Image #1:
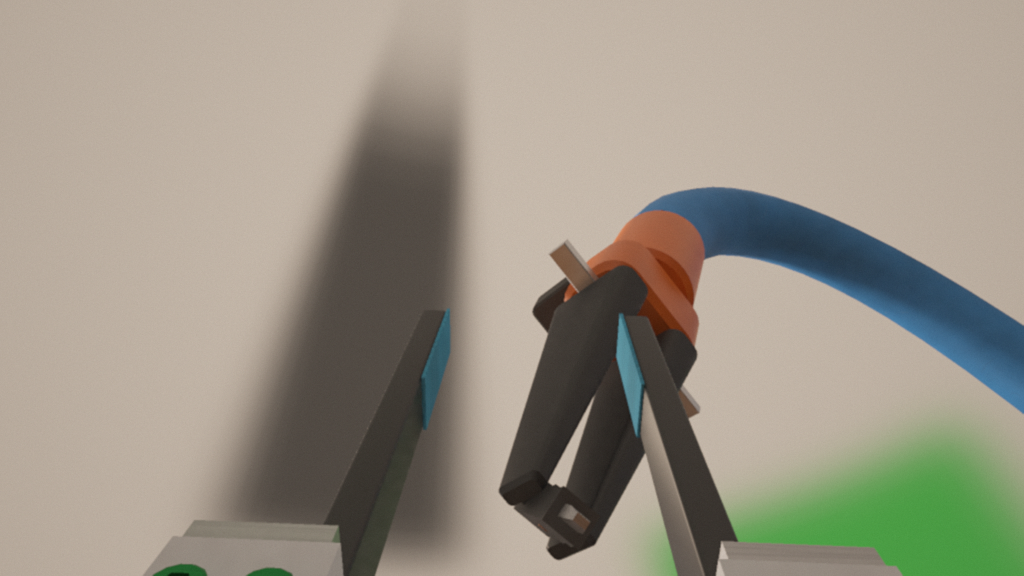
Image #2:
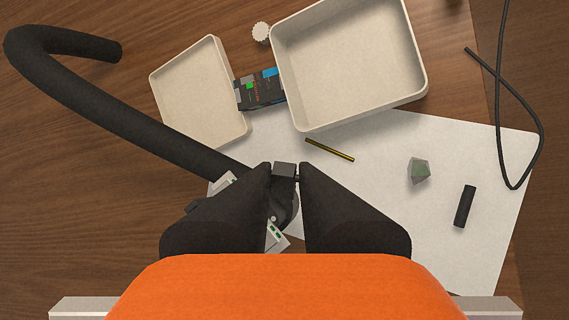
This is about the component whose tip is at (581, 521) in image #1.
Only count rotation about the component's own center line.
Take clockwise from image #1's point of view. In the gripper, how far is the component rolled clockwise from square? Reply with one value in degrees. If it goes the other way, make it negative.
-10
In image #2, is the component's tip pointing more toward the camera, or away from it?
away
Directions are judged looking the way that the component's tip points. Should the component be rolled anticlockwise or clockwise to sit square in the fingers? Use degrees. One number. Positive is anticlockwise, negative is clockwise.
10
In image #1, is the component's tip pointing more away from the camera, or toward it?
toward
